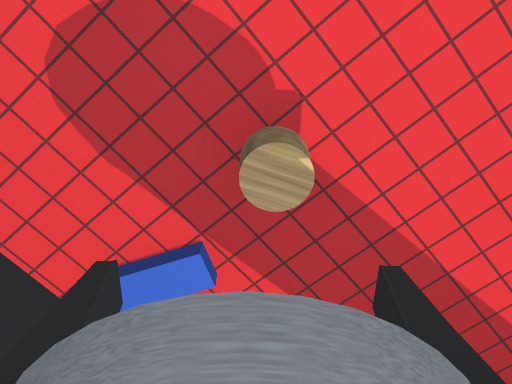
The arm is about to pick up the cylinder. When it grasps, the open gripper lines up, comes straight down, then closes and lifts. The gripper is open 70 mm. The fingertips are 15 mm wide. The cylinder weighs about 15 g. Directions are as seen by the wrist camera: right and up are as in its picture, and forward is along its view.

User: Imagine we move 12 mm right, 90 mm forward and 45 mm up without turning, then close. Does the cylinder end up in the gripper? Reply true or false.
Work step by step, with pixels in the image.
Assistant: Open fingertips: (202, 148) and (350, 151)
Their height above the table: 18 mm
Way in: clear.
The fingers overlap it by 6 mm from their tips.
Width at the pads: 33 mm
Once gripped, the pads press on it about 15° from head-on.
Weight: about 15 g
Center of mass: (275, 168), 11 mm horizontally from the middle of where it's gripped
The pads can hold that.
Answer: true
